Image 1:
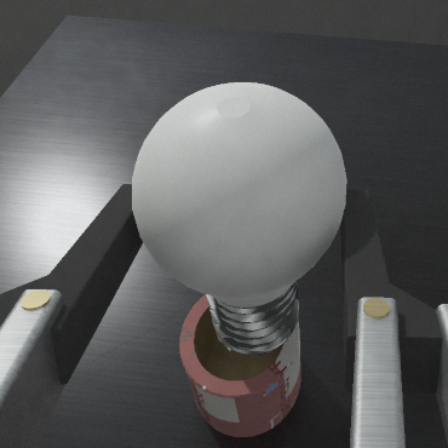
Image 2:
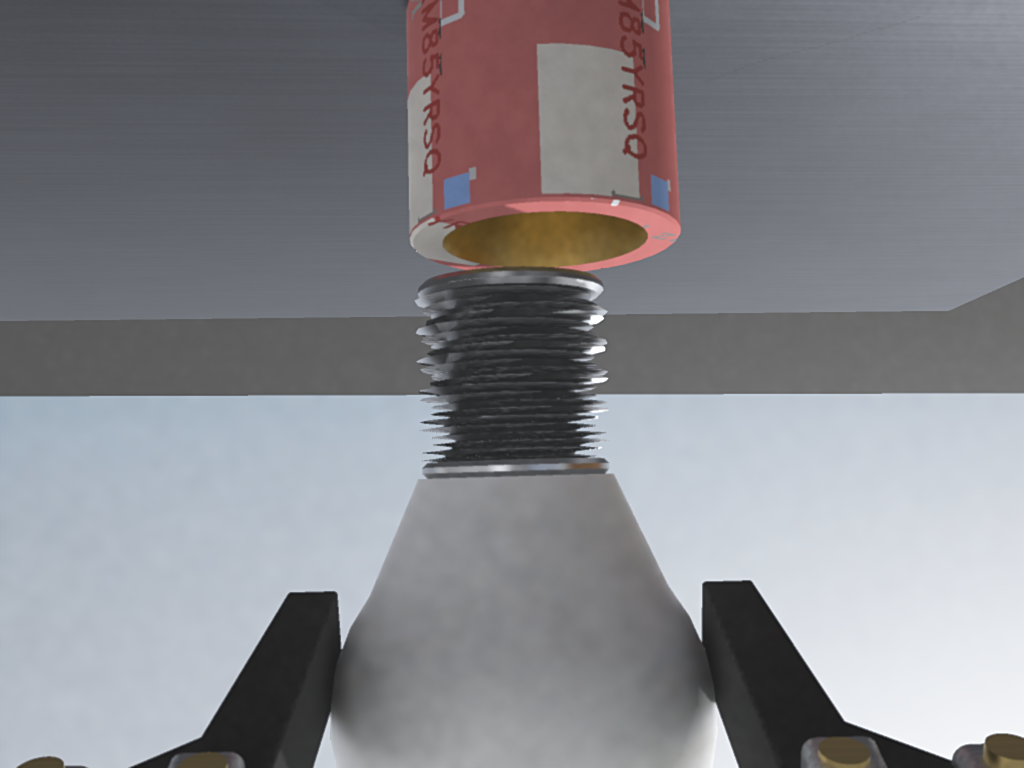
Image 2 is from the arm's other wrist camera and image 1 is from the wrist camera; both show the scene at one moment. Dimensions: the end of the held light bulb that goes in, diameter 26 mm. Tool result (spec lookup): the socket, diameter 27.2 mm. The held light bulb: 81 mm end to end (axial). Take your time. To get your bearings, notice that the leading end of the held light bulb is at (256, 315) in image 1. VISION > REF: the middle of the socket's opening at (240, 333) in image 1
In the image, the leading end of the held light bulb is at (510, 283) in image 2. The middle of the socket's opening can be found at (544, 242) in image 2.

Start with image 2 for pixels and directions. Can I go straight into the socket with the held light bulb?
Not yet. Tilt the held light bulb's tail end 3° toward the viewer, pivoting on its leading end. Move the held light bulb 4.8 mm to the right and 3.2 mm toward the viewer. Then push it straight in.
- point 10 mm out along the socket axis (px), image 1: (237, 317)
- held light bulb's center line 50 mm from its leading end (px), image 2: (521, 659)
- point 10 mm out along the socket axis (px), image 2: (547, 316)
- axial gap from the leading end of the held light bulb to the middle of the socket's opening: 4.6 mm
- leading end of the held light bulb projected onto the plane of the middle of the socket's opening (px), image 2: (509, 249)
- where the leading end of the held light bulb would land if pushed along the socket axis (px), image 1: (257, 323)
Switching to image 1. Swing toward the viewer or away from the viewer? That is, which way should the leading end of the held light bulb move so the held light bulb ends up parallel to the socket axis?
away
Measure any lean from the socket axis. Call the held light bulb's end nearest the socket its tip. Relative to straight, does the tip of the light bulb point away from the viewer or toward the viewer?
toward
